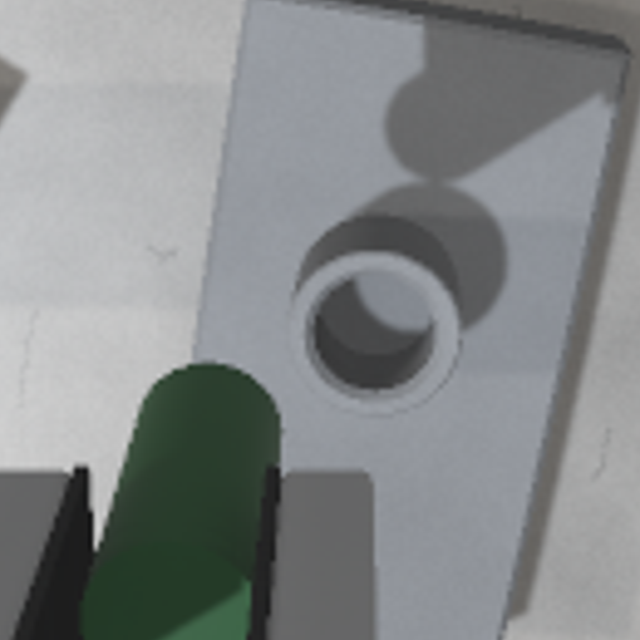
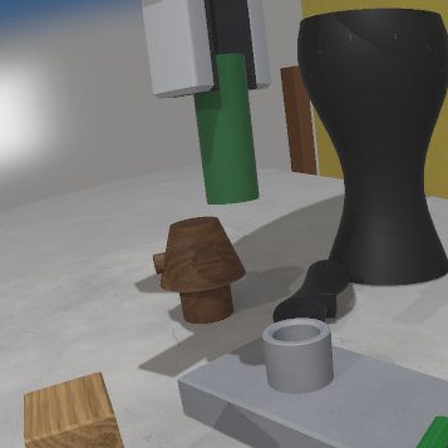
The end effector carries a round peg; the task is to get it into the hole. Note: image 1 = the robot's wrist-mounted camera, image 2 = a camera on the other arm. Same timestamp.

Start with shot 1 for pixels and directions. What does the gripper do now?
Shift the round peg 14.9 mm right and 2.6 mm farther from the camera. Then push it straight in.
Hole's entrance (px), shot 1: [374, 336]
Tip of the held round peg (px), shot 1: [209, 431]
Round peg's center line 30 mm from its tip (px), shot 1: [180, 579]
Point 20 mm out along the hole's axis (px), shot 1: [370, 399]
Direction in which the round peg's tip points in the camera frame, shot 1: [-0.02, -0.33, 0.94]
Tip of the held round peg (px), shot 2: [233, 200]
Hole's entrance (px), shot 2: [296, 330]
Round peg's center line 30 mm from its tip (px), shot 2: [219, 85]
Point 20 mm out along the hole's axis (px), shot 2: [289, 264]
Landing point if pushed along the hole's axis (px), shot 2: [252, 346]
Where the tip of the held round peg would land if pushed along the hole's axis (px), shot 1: [249, 291]
